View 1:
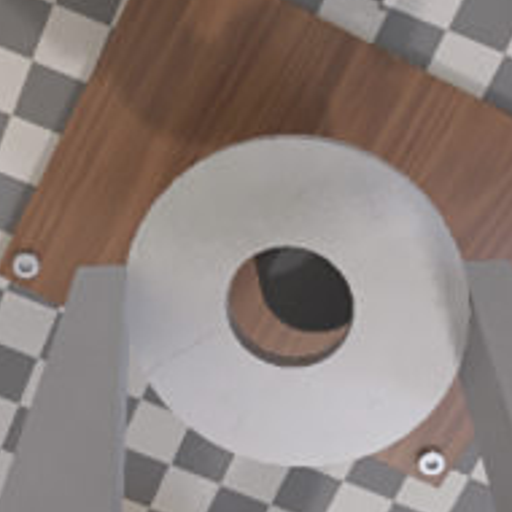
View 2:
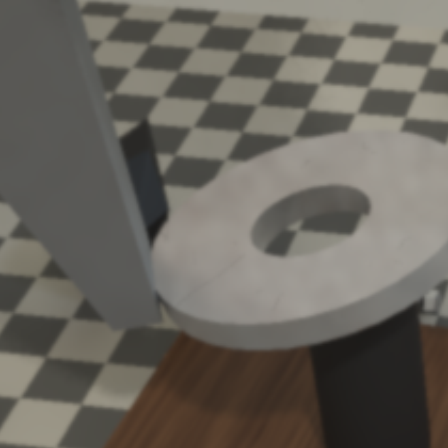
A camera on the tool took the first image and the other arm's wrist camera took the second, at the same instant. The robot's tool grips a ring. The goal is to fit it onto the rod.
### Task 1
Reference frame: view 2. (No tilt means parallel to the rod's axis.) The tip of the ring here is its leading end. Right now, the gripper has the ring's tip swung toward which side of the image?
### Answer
Right
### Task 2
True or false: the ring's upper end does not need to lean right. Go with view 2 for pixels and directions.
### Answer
false
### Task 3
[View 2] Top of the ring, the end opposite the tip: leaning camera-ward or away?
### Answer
Away
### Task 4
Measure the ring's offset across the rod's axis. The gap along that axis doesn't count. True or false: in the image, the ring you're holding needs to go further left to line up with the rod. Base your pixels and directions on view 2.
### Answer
False
